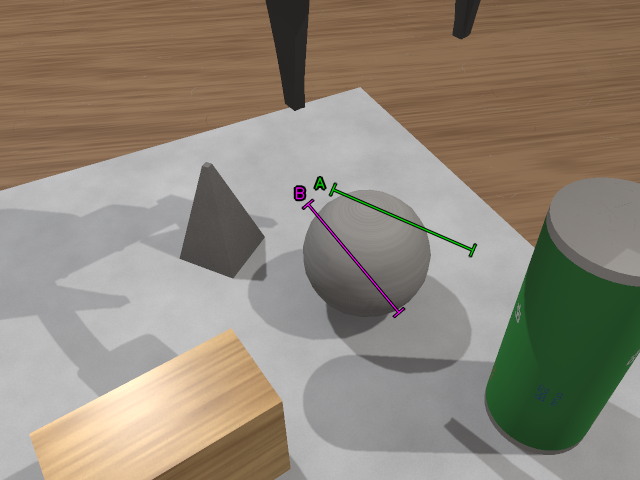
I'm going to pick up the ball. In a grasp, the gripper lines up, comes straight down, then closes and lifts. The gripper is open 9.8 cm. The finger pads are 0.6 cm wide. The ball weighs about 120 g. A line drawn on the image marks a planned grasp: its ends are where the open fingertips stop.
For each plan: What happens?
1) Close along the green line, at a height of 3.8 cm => A finger catches its edge, and pushes it aside.
